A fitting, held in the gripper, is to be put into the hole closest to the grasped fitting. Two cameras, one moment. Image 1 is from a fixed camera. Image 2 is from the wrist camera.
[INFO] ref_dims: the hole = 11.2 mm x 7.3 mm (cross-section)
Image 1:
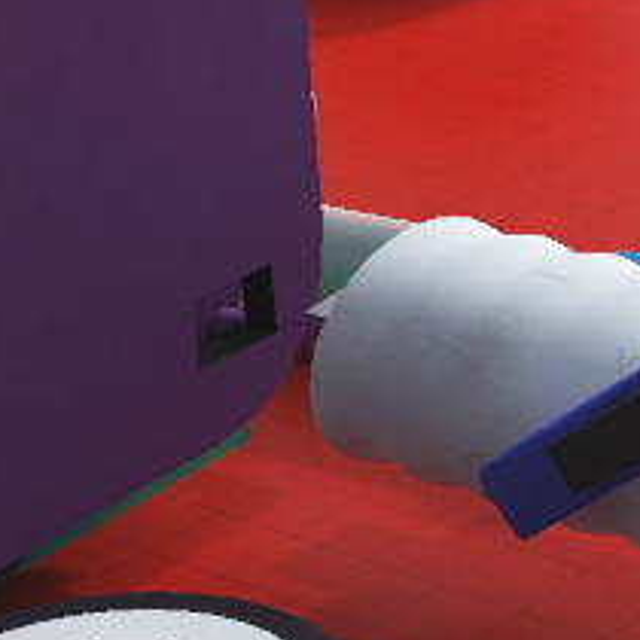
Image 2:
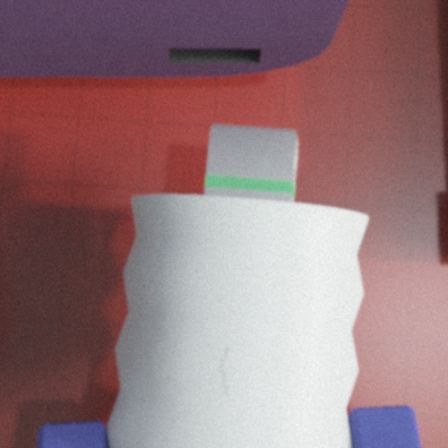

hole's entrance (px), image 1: (235, 317)
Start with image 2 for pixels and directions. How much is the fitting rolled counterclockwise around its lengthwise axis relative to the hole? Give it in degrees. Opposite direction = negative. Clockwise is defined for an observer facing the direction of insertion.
6
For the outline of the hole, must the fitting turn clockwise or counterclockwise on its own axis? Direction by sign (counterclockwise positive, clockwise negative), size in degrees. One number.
-6
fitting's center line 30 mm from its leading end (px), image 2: (234, 382)
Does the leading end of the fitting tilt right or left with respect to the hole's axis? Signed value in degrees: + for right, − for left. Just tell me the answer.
5
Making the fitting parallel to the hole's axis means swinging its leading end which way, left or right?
left
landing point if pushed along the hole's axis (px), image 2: (255, 56)
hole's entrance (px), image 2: (214, 55)
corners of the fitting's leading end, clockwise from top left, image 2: (213, 124), (294, 129), (296, 138), (218, 133)
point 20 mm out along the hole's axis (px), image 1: (400, 355)
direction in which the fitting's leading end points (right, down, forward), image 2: [0.09, -0.99, 0.15]
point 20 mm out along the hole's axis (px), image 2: (214, 218)
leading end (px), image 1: (345, 317)
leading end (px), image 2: (255, 131)
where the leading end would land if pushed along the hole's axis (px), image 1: (270, 301)
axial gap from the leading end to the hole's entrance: 9.4 mm
